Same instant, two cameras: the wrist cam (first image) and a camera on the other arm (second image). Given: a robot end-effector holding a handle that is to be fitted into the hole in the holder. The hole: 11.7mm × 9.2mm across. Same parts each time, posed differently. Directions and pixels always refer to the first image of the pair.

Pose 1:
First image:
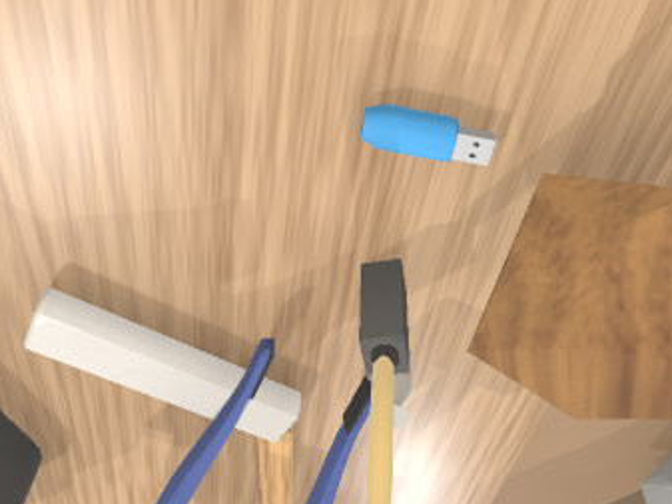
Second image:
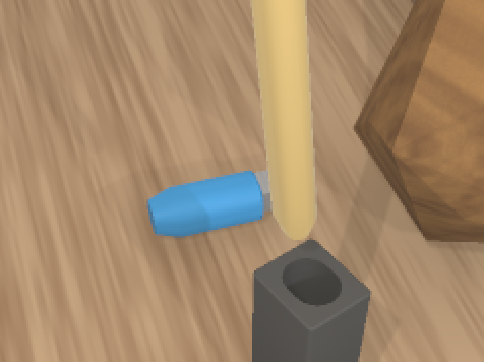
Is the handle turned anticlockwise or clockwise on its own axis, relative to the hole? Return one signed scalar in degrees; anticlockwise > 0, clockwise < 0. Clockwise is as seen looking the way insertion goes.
-6

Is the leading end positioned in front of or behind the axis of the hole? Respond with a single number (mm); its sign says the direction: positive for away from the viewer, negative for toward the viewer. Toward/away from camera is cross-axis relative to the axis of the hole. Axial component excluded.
-5.6

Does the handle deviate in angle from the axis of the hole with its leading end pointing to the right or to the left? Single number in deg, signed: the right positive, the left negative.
+1

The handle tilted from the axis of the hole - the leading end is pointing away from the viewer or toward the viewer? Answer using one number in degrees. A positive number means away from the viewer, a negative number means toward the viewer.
+10

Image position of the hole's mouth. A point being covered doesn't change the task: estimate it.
(385, 357)

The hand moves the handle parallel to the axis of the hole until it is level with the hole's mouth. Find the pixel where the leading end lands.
(383, 344)

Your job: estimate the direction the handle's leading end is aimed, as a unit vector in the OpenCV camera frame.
[0.03, -0.64, 0.77]

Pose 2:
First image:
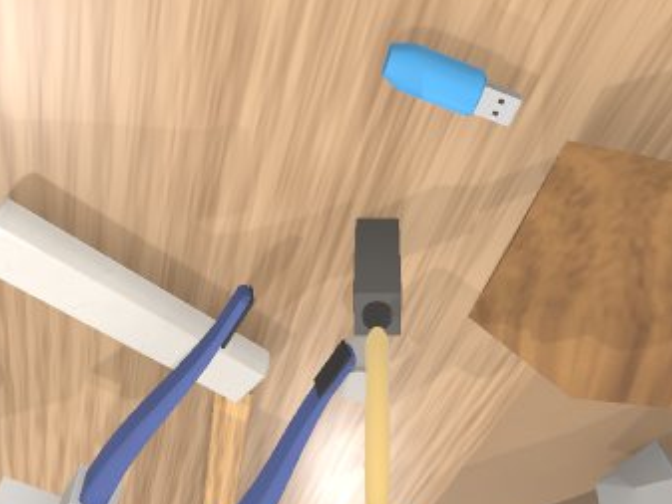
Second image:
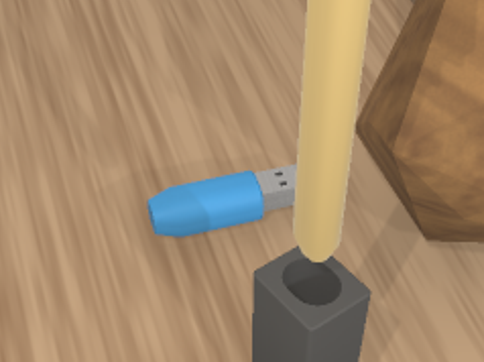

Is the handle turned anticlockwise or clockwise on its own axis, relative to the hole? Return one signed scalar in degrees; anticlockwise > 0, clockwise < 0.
0

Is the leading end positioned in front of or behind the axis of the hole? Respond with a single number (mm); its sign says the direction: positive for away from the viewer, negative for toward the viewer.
0.0

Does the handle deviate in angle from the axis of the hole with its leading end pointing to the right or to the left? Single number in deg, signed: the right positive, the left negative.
0

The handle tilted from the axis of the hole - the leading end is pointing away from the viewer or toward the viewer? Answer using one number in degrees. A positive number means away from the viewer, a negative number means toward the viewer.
0

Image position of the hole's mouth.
(377, 316)

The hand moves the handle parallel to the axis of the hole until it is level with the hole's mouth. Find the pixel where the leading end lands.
(377, 316)

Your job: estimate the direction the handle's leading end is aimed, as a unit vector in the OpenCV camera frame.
[0.00, -0.76, 0.66]

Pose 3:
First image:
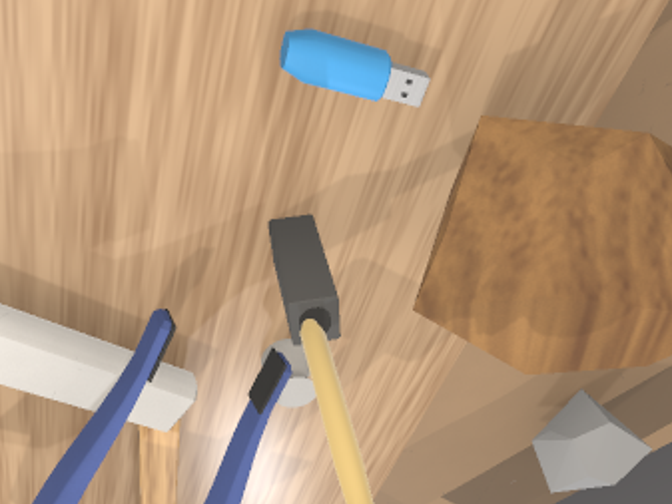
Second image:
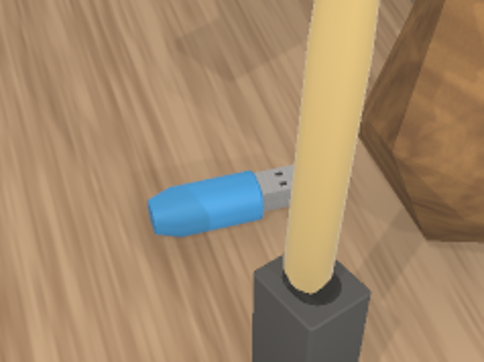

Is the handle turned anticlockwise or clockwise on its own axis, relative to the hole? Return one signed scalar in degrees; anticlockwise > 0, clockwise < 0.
+24

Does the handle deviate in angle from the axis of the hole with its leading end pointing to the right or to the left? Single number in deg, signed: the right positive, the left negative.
-1

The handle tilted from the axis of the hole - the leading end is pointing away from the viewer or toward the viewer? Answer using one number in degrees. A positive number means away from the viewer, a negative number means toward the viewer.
-2

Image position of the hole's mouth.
(315, 322)

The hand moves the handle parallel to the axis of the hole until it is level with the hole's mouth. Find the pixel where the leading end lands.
(310, 323)

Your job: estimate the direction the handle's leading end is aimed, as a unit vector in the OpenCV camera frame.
[-0.25, -0.78, 0.57]

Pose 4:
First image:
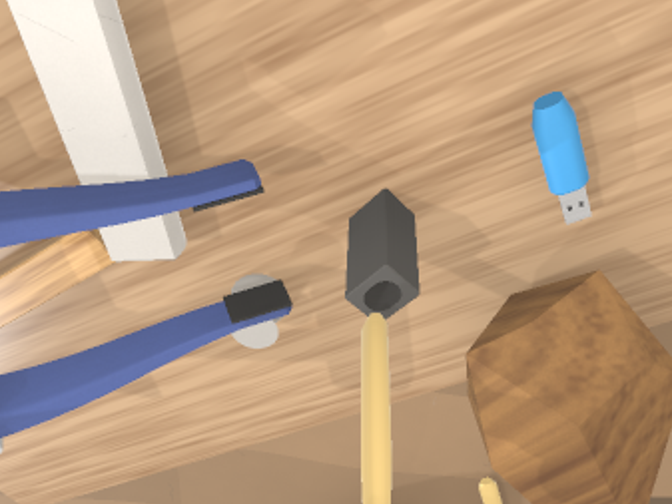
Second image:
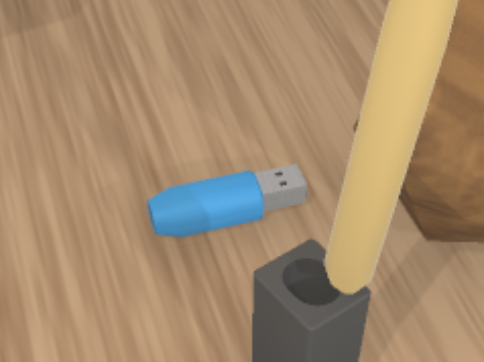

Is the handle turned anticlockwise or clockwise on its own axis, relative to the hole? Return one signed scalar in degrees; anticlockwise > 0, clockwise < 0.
+16

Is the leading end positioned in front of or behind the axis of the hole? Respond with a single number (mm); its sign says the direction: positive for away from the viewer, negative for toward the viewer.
+5.7

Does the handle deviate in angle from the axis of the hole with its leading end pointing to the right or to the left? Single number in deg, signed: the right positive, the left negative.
-1

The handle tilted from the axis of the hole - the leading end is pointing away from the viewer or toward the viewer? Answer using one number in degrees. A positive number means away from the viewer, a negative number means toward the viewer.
-5

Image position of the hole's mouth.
(382, 296)

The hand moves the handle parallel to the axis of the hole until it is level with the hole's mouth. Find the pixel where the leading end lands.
(374, 311)

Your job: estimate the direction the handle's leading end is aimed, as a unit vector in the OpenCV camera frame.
[-0.01, -0.81, 0.58]

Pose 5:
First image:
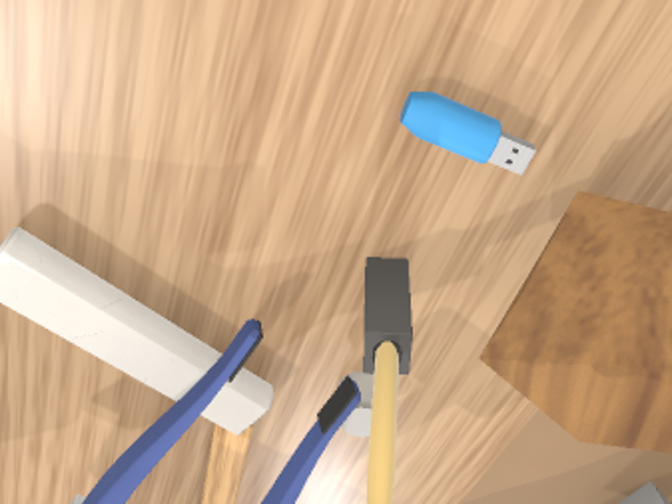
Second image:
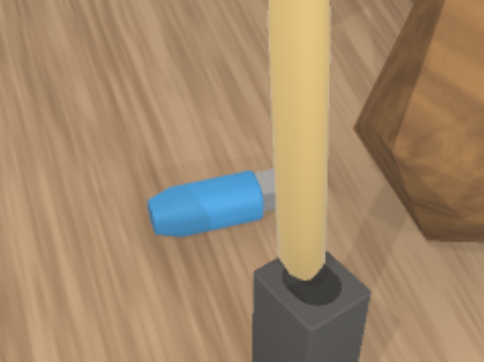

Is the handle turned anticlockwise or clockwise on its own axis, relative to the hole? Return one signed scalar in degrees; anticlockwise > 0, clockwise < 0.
+16

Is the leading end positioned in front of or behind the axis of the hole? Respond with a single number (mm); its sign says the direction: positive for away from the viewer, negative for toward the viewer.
-3.0

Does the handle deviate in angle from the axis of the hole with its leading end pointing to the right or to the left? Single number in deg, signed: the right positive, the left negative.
+3

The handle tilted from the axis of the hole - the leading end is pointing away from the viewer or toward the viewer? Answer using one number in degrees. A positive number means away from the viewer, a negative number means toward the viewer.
+2

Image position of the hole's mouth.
(387, 354)

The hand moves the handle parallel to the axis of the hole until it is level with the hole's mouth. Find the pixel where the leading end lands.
(387, 347)

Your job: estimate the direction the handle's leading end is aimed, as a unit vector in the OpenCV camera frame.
[0.04, -0.70, 0.71]
